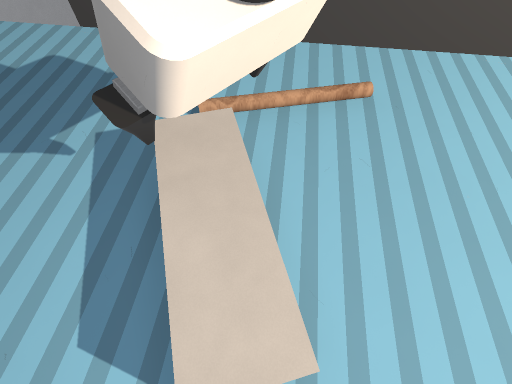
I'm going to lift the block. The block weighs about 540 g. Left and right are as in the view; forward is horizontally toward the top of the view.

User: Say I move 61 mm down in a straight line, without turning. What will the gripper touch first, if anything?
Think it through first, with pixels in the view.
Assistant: Path of the gripper's tip: [204, 100] to [213, 157]
Height above the table: 68 mm to 7 mm
After 15 mm, a finger hits the block at [155, 157].
Answer: The block
